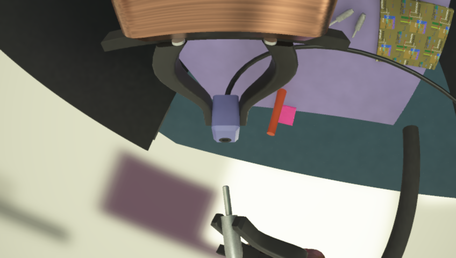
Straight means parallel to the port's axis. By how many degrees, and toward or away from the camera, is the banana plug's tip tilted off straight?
5 degrees, away from the camera.
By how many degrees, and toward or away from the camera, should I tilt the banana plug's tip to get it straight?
5 degrees, toward the camera.
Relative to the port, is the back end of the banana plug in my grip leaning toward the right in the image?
Yes
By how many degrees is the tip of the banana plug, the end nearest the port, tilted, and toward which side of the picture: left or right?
7° to the left
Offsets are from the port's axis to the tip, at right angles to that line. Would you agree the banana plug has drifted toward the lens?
Yes
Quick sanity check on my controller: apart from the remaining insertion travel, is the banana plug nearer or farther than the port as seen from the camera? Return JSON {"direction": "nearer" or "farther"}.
{"direction": "nearer"}
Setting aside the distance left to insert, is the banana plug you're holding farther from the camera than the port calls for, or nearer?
Nearer
